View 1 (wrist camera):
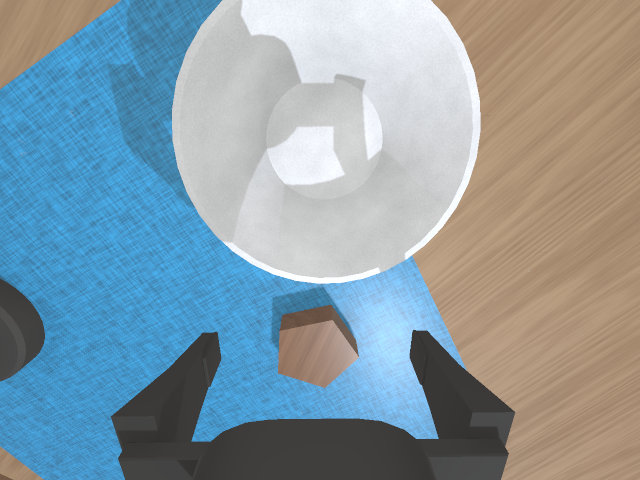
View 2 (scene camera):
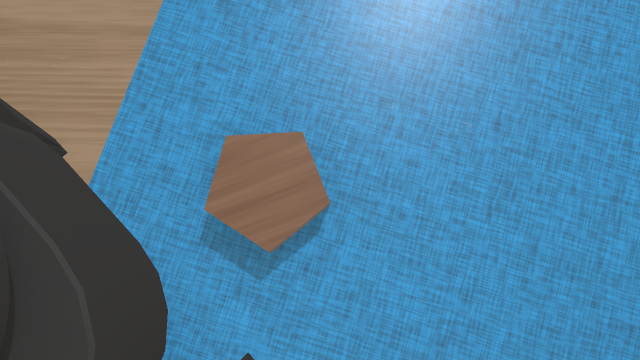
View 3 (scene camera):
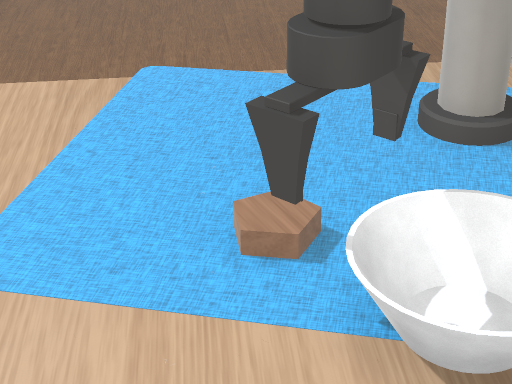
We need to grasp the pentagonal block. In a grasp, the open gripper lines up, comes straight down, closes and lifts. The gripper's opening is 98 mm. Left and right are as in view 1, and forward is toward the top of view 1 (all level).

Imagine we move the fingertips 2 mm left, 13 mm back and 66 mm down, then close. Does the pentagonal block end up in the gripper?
No.

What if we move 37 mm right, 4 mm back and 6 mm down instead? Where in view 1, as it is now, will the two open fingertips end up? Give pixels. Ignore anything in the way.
(293, 343) and (475, 341)

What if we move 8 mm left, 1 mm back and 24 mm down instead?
(218, 319) and (384, 318)

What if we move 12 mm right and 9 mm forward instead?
(241, 330) and (435, 328)
